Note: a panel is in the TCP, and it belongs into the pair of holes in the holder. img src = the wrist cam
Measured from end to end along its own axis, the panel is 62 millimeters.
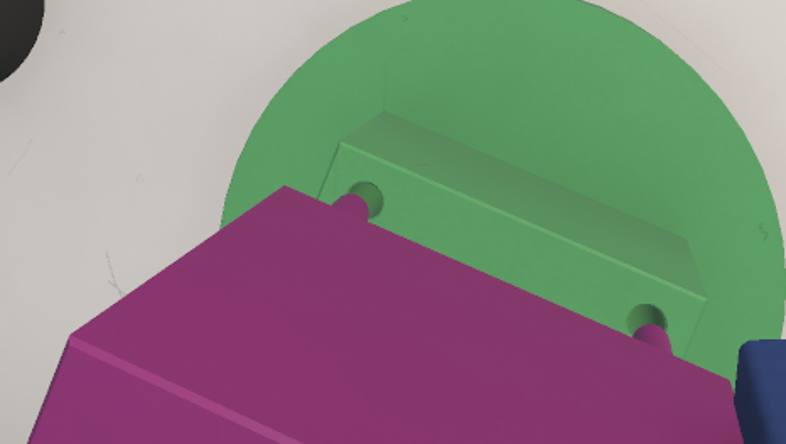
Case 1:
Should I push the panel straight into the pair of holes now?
Yes. It's lined up and straight, so guide it straight in.
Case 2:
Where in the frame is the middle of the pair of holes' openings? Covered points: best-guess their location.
(502, 262)
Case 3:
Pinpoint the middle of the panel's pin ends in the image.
(498, 275)
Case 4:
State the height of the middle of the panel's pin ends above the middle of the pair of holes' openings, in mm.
7.0
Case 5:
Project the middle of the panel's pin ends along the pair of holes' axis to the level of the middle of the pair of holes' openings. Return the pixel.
(503, 259)
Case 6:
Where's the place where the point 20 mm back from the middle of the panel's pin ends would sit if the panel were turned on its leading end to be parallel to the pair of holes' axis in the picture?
(481, 334)
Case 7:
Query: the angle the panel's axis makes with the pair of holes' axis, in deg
0
